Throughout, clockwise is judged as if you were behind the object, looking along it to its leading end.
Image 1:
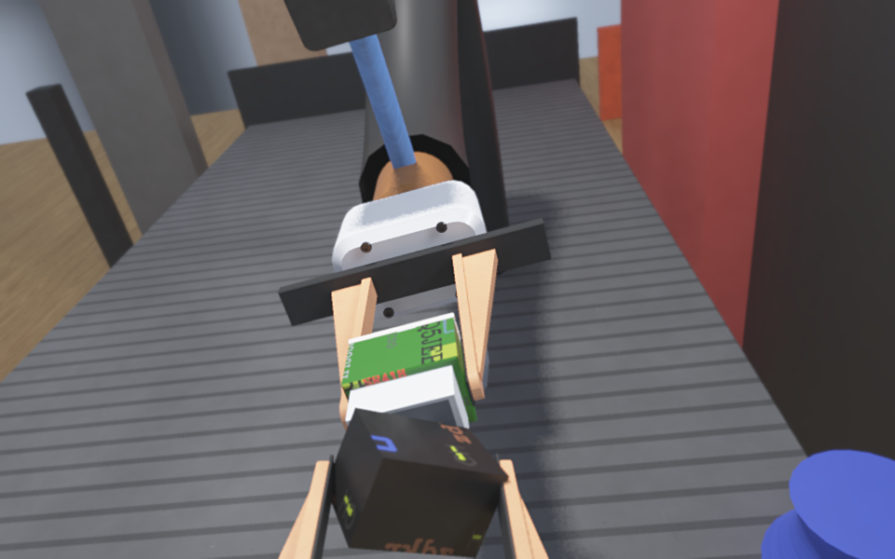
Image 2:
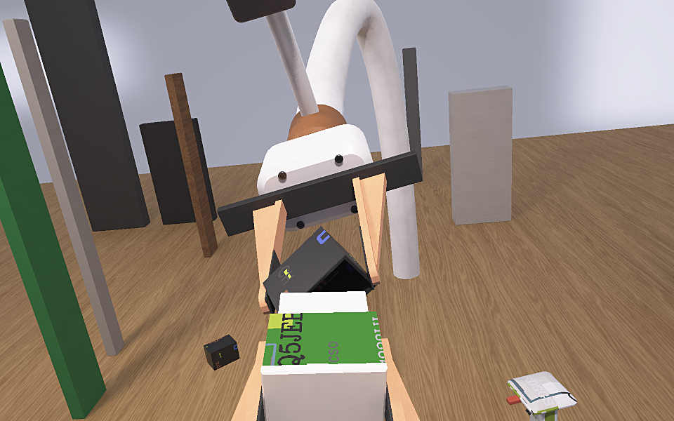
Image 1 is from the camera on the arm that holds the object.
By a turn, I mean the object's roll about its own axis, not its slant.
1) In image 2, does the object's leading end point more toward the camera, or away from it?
toward
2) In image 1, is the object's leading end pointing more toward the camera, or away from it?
away
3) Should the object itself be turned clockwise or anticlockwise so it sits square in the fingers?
anticlockwise
